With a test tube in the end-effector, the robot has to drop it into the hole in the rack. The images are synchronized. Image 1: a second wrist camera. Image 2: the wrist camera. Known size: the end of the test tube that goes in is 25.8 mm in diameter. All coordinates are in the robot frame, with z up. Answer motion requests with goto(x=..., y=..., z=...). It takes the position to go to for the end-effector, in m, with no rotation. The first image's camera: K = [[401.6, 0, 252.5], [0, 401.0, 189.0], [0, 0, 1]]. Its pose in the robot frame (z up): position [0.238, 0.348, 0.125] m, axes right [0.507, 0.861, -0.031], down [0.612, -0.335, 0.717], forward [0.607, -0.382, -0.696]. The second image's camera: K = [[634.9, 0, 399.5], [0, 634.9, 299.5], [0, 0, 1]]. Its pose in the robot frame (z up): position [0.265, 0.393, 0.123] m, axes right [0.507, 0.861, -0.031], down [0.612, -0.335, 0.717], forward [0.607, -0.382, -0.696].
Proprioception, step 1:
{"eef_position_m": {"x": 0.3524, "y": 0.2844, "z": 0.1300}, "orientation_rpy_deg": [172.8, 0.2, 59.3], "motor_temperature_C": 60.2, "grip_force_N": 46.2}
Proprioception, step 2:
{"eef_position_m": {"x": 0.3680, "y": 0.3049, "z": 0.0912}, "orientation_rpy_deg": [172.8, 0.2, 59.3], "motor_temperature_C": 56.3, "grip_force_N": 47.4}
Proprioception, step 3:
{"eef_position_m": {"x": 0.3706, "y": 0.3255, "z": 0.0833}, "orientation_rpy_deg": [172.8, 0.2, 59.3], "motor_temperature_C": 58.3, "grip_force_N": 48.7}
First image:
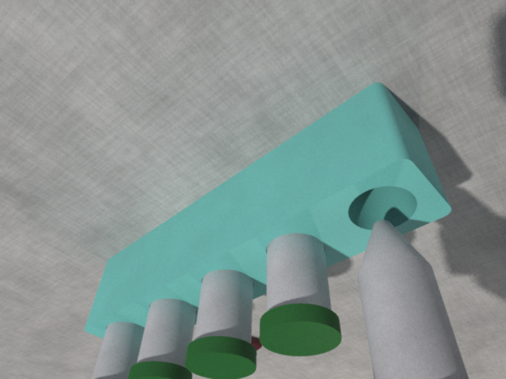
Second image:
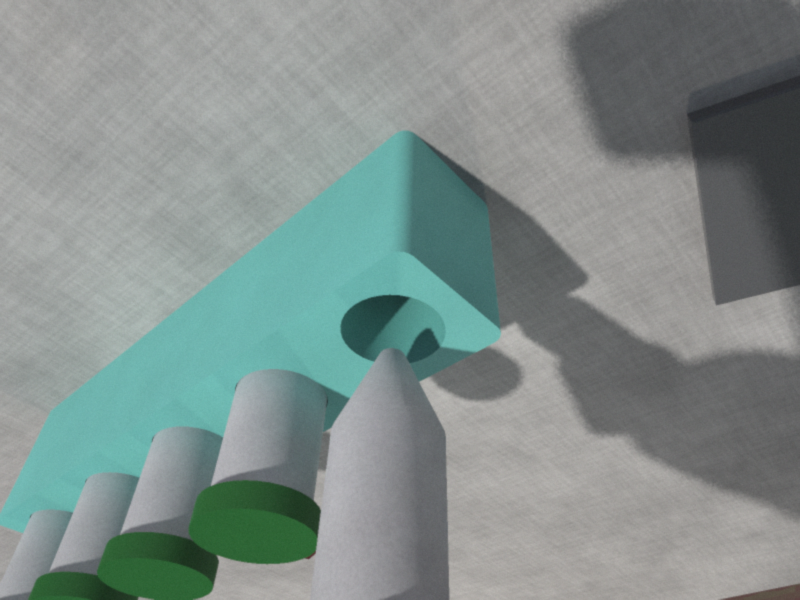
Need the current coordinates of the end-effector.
{"x": 0.3706, "y": 0.3255, "z": 0.0833}
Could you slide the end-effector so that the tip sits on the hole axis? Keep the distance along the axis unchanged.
goto(x=0.3669, y=0.3277, z=0.0833)
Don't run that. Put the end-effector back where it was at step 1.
goto(x=0.3524, y=0.2844, z=0.1300)
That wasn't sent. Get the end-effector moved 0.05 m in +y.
goto(x=0.3706, y=0.3755, z=0.0833)
